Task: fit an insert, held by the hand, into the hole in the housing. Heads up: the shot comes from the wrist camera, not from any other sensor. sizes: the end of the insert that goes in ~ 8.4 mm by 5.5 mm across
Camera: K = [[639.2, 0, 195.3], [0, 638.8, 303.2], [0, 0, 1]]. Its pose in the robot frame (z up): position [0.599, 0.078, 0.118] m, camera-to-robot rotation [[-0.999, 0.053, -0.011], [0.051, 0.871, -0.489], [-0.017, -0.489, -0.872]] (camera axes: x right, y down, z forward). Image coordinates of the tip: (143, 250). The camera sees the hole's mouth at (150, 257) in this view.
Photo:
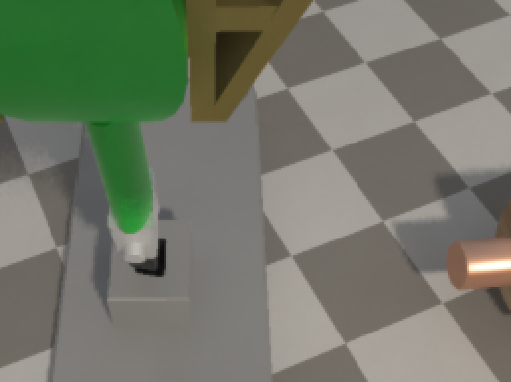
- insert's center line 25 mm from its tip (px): (127, 183)
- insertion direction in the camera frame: [0.02, 0.49, 0.87]
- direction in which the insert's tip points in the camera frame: [0.02, 0.32, 0.95]
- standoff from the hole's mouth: 4.0 mm
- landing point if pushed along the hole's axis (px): (145, 262)
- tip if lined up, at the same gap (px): (148, 245)
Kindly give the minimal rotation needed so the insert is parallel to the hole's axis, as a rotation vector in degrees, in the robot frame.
[11, -1, 0]
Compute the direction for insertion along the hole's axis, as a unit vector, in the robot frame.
[0.00, 0.00, -1.00]
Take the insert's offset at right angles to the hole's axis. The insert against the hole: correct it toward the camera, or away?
away
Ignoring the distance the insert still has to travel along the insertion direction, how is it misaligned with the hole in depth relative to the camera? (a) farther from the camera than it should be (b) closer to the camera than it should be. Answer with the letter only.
b
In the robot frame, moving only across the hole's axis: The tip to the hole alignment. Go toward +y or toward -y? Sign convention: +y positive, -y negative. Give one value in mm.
-1.1
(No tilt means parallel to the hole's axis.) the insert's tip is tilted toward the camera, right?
no
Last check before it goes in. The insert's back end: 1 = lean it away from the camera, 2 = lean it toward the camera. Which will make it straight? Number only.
1
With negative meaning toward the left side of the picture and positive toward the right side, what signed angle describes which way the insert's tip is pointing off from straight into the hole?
+2°
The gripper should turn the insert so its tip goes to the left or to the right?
So the tip goes to the left.
